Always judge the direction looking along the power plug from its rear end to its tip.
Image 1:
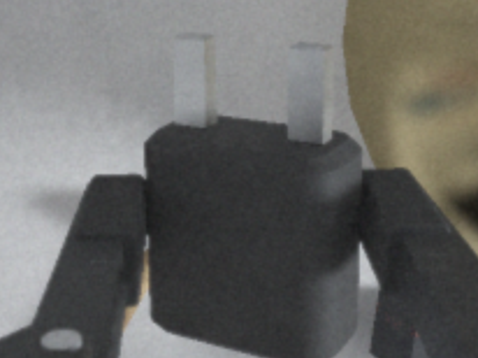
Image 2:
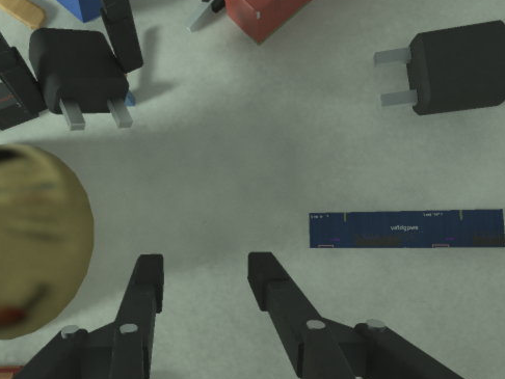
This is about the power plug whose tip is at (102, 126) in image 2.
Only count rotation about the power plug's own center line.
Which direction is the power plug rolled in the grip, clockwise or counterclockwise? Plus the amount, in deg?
30° counterclockwise
